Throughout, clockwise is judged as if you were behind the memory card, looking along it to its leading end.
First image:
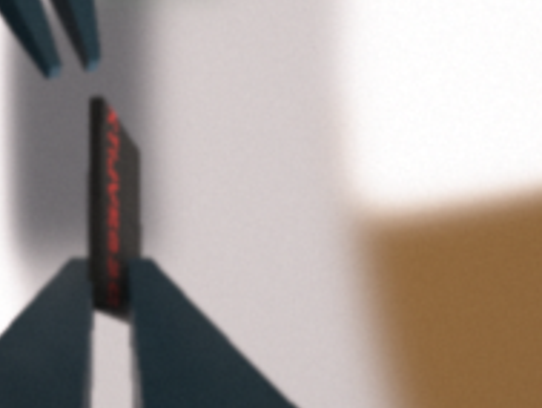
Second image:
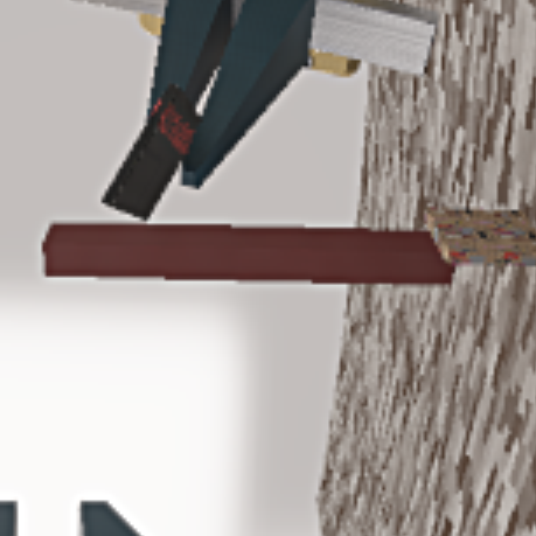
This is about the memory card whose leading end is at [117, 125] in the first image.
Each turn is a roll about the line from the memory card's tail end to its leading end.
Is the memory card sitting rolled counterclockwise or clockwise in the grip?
counterclockwise

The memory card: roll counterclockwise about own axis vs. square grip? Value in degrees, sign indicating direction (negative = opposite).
16
